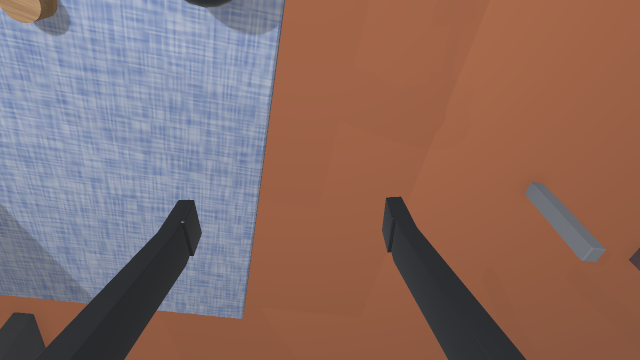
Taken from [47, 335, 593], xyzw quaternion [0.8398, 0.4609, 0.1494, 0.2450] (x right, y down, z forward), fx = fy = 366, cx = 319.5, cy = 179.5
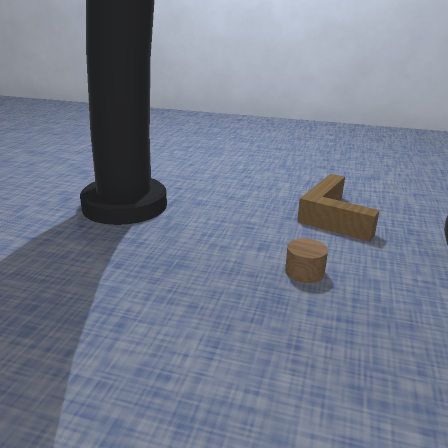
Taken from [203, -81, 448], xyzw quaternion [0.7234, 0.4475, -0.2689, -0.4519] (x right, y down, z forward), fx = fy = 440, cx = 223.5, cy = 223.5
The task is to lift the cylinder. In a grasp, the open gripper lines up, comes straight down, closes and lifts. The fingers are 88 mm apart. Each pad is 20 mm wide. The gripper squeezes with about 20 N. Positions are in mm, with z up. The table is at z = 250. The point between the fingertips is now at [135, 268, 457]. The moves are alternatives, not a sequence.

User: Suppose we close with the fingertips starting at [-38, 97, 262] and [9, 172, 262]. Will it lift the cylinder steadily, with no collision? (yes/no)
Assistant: no

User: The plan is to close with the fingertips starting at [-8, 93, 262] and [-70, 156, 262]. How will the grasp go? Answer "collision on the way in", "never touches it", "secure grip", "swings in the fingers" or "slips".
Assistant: secure grip

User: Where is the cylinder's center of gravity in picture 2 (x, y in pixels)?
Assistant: [306, 260]
